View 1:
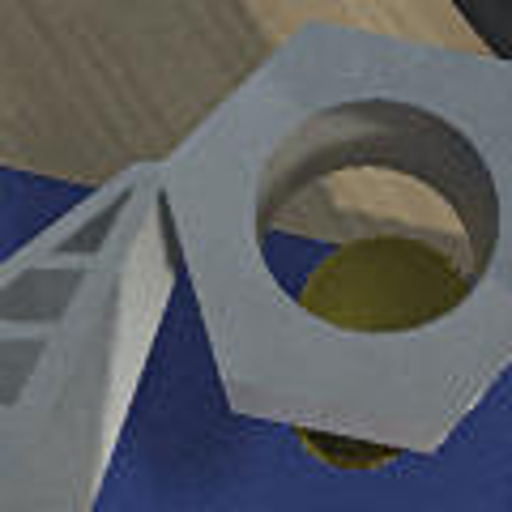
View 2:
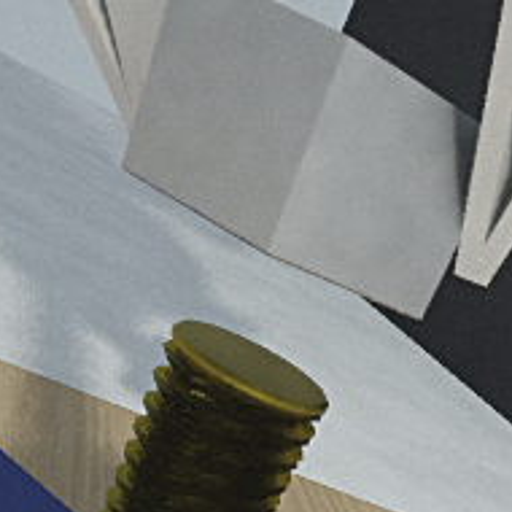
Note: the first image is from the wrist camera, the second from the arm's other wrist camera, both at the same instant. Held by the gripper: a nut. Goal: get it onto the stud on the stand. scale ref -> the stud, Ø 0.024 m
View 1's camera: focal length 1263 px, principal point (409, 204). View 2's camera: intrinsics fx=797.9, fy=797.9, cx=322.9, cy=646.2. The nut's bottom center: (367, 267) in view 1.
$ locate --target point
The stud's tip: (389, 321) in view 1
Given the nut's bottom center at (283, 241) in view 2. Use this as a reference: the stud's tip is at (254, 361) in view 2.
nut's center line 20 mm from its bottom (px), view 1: (377, 214)
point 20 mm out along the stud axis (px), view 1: (408, 278)
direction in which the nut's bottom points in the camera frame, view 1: [-0.08, 0.31, 0.95]
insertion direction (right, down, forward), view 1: [-0.12, 0.32, 0.94]
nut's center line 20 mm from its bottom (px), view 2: (350, 69)
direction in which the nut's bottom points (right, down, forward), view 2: [-0.42, 0.78, 0.47]
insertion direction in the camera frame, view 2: [-0.45, 0.76, 0.47]
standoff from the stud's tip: 14.4 mm
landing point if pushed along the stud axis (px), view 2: (238, 345)
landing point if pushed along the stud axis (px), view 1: (357, 299)

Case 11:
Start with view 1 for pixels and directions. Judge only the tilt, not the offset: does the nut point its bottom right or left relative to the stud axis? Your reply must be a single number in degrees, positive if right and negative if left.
2.0

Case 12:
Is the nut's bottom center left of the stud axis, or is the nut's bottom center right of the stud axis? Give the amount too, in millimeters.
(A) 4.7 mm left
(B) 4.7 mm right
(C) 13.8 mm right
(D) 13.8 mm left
A

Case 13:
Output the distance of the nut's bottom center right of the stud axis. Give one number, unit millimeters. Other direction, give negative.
-4.7

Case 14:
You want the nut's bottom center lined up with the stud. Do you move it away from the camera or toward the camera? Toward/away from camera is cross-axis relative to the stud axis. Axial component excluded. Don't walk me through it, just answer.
toward

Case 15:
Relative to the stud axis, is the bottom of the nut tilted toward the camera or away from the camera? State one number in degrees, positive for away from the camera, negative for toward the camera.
1.4
